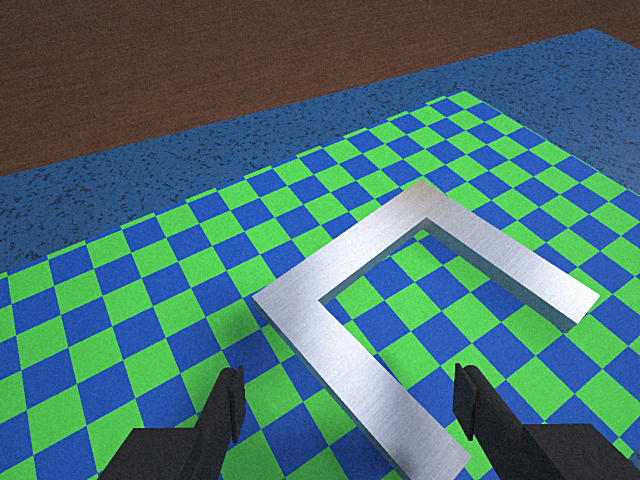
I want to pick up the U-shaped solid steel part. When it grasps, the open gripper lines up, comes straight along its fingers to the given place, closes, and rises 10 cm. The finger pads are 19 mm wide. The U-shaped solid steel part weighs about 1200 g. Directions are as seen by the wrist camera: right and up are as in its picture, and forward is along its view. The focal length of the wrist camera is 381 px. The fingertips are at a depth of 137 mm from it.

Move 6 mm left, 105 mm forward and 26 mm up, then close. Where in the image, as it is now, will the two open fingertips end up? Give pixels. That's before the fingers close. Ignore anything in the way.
(267, 284) and (386, 282)

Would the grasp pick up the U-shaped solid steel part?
No.

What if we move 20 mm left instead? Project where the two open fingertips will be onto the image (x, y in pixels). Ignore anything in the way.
(189, 389) and (397, 386)

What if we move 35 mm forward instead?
(260, 359) and (426, 357)

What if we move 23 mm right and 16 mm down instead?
(308, 434) and (516, 432)

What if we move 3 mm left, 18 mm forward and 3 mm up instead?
(245, 365) and (429, 363)
